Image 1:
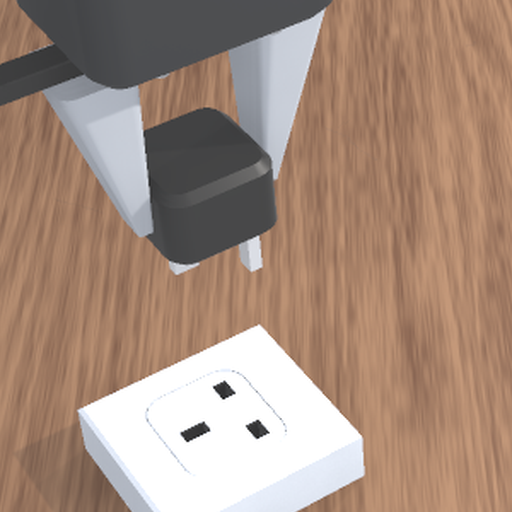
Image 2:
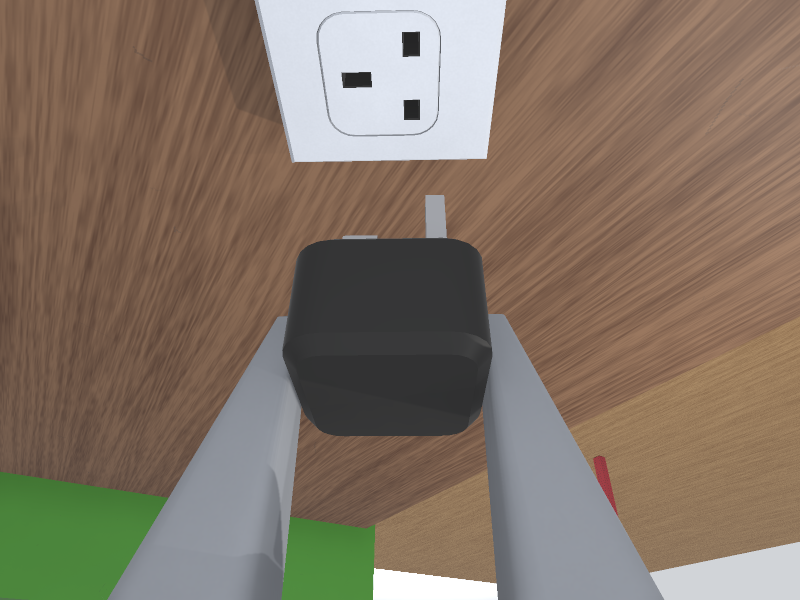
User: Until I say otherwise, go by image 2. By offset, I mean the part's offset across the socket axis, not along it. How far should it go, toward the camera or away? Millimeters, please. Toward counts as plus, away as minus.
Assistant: -0.9 mm

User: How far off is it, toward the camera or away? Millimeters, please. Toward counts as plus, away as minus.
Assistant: +0.9 mm

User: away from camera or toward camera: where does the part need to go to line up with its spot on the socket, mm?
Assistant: away from camera, 0.9 mm

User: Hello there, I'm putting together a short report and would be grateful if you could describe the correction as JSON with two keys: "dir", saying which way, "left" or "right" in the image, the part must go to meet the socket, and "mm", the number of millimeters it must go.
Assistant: {"dir": "left", "mm": 4.6}
